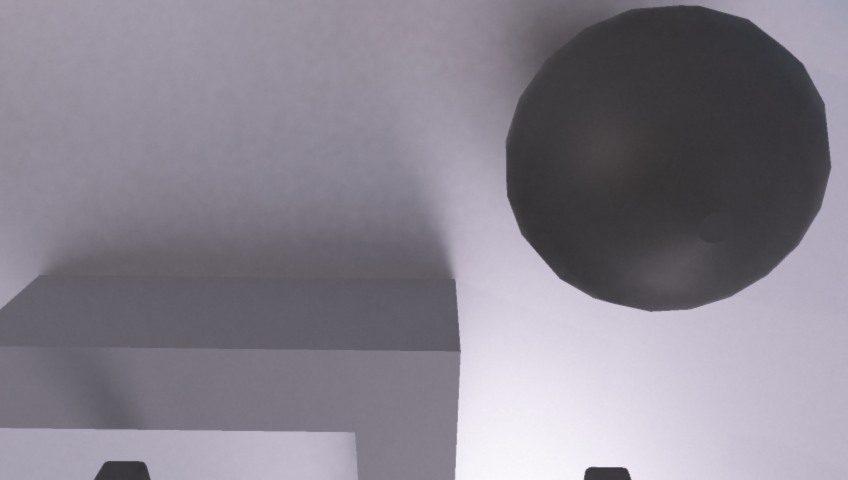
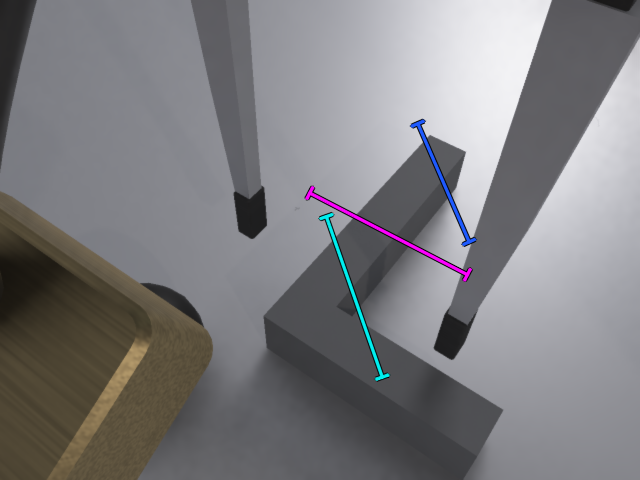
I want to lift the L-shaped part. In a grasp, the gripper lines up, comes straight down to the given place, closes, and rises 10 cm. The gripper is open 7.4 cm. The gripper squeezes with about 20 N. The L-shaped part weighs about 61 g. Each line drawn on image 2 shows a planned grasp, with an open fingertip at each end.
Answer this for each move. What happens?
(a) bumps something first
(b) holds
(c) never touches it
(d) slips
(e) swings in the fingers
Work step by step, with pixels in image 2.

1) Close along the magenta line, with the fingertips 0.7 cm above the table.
Open fingertips: [309, 193] and [467, 274]
Way in: clear.
The fingers overlap it by 1.5 cm from their tips.
Width at the pads: 1.7 cm
Once gripped, the pads press on it head-on.
Weight: about 61 g
Center of mass: [381, 289], 3.0 cm horizontally from the middle of where it's gripped
The pads can hold that.
Answer: b
